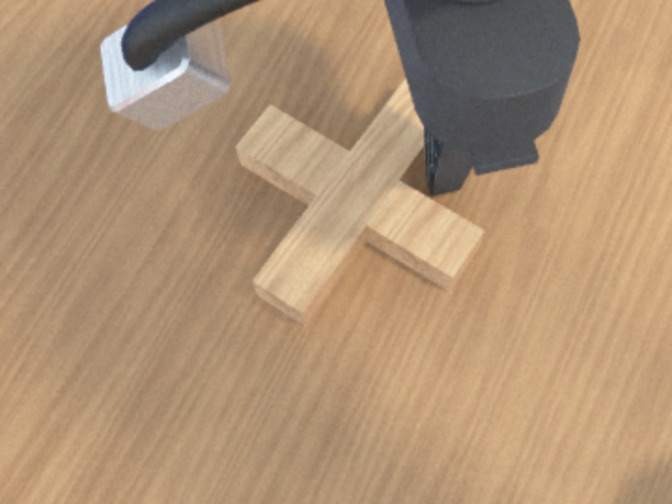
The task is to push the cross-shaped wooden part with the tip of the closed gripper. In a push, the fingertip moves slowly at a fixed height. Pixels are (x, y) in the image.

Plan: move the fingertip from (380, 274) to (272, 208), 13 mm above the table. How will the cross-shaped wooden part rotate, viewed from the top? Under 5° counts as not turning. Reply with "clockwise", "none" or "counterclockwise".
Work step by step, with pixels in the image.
In the image, it goes mostly left.
The center of mass is at (358, 196).
The push's line passes below the center of mass.
Pushing left, below the center of mass, turns it clockwise.
Answer: clockwise
